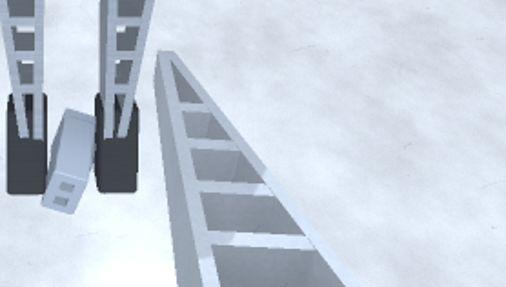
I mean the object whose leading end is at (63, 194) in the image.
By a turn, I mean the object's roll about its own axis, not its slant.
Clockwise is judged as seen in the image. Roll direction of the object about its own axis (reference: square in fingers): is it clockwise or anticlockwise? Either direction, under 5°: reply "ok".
Clockwise

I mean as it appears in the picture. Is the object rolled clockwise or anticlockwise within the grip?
Clockwise

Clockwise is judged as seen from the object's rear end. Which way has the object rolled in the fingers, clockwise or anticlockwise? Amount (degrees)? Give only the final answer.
Anticlockwise, 12.3°
